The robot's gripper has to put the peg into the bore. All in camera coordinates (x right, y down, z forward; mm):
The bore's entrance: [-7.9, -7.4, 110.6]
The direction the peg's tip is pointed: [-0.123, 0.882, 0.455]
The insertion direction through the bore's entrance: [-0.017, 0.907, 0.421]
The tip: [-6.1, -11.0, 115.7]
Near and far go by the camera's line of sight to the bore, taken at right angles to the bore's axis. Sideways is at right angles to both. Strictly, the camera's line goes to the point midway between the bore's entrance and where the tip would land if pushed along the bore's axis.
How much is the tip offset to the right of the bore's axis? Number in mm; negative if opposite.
+2.2
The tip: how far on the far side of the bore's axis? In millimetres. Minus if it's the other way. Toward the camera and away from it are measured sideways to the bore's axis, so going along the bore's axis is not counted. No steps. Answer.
+6.0
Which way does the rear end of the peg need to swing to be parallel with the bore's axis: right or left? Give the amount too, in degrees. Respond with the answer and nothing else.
left, 6°
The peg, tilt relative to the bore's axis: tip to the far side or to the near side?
far side
